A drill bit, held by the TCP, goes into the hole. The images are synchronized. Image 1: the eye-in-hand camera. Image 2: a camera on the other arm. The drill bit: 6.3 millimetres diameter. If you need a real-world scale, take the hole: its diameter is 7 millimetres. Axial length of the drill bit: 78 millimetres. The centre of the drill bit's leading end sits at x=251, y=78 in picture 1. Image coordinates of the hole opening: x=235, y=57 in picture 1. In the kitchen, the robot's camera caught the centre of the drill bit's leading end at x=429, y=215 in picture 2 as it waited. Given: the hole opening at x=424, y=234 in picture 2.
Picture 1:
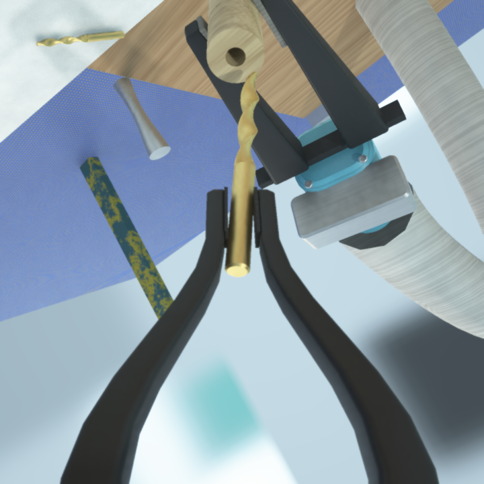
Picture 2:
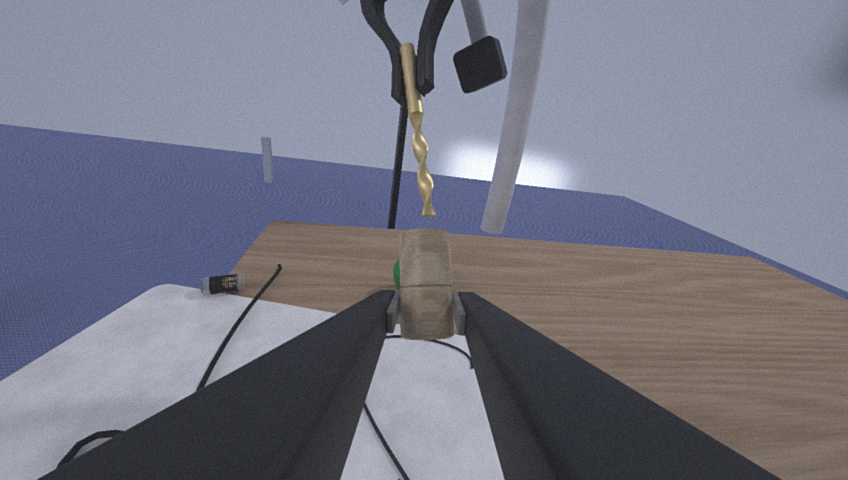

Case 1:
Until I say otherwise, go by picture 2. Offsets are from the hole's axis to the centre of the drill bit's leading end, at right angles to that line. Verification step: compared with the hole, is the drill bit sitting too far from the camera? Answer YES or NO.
NO
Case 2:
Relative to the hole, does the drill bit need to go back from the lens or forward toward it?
Back from the lens, 6.7 mm.
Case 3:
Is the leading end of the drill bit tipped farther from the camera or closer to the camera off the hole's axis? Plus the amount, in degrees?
0°
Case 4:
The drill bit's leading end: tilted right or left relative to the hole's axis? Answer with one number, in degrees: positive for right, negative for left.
6
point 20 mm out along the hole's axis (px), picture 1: x=236, y=90
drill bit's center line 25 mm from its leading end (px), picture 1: x=247, y=127
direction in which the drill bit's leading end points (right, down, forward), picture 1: [0.06, -0.82, 0.57]
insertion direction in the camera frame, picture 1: [-0.03, -0.79, 0.61]
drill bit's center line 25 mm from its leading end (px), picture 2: x=421, y=156
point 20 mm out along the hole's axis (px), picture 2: x=423, y=187
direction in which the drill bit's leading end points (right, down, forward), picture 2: [0.12, 0.97, -0.22]
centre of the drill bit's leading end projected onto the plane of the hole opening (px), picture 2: x=430, y=230
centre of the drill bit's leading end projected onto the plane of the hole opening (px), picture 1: x=250, y=69
